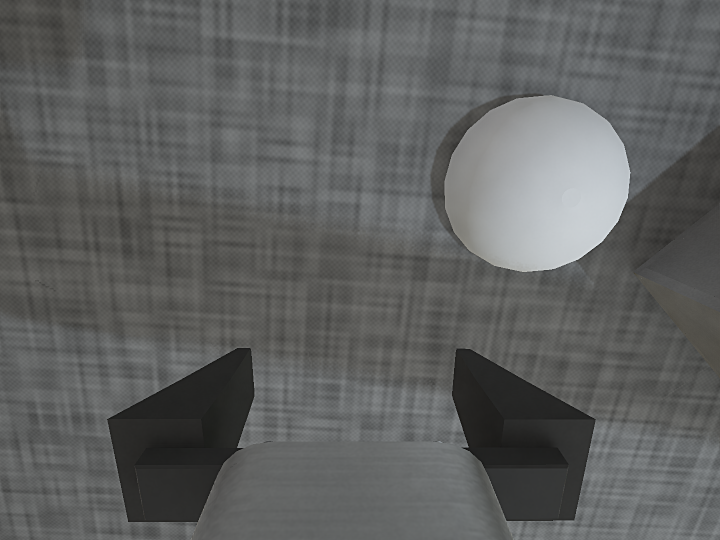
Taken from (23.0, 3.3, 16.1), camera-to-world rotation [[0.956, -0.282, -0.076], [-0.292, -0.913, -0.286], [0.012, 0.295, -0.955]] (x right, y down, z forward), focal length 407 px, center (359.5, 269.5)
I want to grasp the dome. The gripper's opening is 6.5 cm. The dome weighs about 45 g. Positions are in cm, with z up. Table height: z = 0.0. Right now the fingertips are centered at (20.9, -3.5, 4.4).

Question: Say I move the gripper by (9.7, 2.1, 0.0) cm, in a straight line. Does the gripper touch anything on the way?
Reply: No

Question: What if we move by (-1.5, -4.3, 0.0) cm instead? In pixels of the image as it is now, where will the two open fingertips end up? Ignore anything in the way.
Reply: (257, 484) and (439, 484)

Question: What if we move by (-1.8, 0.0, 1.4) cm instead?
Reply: (184, 413) and (405, 413)

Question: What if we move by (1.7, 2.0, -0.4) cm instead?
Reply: (284, 297) and (490, 298)
